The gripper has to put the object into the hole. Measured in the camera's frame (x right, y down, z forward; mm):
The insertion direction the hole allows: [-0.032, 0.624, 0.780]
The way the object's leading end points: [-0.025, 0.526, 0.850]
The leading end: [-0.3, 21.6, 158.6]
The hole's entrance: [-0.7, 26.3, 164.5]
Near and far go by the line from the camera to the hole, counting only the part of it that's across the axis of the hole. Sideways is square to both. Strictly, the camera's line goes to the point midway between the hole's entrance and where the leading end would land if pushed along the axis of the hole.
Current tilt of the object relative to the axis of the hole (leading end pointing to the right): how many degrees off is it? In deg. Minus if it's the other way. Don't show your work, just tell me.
0

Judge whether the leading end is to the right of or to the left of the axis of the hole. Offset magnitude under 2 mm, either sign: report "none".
none

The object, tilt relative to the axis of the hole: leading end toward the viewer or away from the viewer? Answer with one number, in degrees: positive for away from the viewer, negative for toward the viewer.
+7
